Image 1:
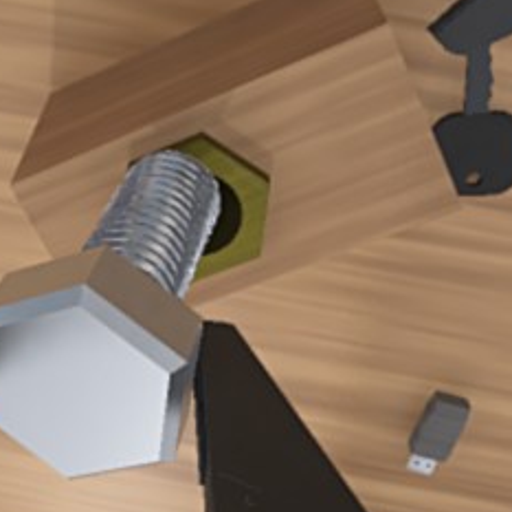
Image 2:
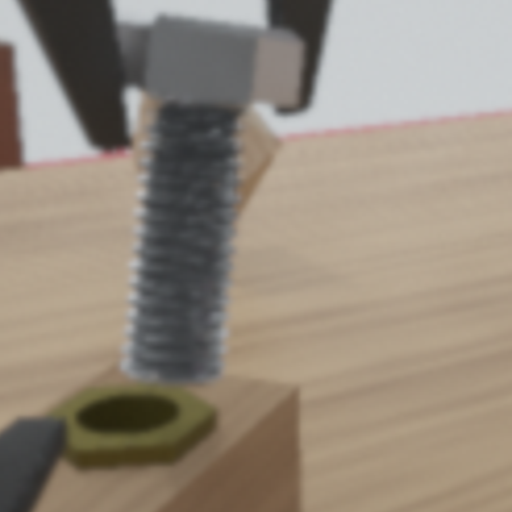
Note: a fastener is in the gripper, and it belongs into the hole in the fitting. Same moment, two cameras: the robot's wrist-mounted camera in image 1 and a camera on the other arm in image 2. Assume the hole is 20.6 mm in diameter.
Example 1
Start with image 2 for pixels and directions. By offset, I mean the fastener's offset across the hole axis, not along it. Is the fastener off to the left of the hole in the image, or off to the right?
It's off to the right.
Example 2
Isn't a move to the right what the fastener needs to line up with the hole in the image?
No
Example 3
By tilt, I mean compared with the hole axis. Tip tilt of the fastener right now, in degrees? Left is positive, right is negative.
+8.0°
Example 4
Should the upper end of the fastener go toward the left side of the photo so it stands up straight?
Yes
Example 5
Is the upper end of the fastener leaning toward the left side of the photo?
No
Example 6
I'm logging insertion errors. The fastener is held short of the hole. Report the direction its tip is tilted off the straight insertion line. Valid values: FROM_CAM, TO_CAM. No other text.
TO_CAM
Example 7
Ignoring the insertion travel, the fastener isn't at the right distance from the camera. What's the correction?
Move it farther from the camera.
